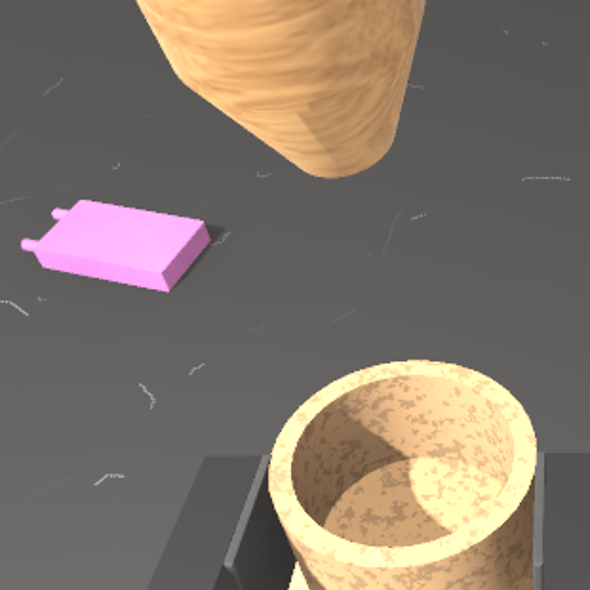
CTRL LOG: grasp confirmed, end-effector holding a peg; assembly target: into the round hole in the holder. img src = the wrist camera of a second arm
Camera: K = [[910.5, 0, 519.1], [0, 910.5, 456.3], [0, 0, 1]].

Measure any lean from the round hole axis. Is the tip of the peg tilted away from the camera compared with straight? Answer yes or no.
yes
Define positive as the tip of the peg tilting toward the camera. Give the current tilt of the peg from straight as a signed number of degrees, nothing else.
-10
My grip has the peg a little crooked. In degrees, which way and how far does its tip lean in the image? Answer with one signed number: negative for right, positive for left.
-7°
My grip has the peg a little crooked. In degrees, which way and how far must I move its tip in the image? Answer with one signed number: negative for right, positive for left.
7°
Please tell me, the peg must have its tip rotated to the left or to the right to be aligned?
To the left.
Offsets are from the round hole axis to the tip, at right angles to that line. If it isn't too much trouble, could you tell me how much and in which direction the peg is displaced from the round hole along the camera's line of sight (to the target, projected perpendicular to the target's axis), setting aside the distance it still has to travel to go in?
19 mm away from the camera
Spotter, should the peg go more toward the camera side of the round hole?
Yes
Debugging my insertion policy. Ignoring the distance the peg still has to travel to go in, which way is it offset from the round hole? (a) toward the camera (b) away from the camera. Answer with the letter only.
b
